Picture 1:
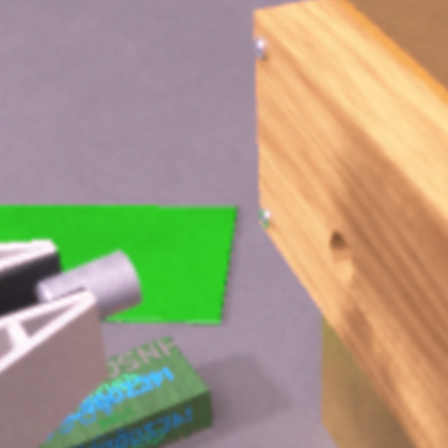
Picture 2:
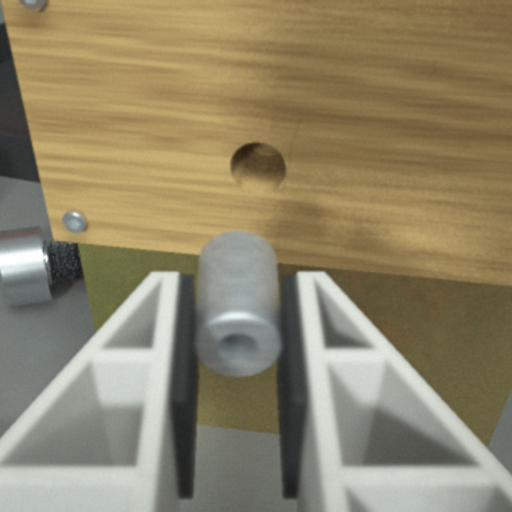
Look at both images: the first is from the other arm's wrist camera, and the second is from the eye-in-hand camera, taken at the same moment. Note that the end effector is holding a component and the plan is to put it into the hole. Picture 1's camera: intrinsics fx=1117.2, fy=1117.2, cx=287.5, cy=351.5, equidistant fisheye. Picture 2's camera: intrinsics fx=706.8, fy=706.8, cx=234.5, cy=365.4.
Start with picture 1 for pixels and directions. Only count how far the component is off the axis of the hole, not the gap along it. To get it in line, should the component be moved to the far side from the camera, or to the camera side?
To the far side from the camera, 9.0 mm.
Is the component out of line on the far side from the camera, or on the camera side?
On the camera side, 9.0 mm.
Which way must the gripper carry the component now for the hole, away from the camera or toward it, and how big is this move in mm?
Away from the camera, 9.0 mm.
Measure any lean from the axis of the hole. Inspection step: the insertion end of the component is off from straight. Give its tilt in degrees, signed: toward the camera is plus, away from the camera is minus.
-6.7°
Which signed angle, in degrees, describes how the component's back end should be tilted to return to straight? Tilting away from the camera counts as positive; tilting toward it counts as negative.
+6.7°
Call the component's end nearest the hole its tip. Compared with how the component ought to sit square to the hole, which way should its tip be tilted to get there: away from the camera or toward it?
Toward it
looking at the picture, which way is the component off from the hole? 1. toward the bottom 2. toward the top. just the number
2
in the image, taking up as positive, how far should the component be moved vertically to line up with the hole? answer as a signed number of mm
-6.2 mm
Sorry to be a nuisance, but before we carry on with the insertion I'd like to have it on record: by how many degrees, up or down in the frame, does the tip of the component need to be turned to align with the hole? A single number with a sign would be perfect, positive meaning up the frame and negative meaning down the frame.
-6.4°
